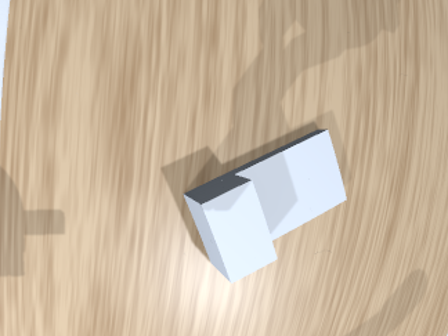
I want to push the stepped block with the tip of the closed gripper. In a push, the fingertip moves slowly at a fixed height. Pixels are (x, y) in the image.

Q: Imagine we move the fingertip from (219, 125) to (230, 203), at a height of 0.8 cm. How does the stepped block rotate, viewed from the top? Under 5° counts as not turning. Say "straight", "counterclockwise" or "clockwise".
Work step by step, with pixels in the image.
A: In the image, it goes mostly down.
The center of mass is at (258, 207).
The push's line passes left of the center of mass.
Pushing down, left of the center of mass, turns it counterclockwise.
Answer: counterclockwise
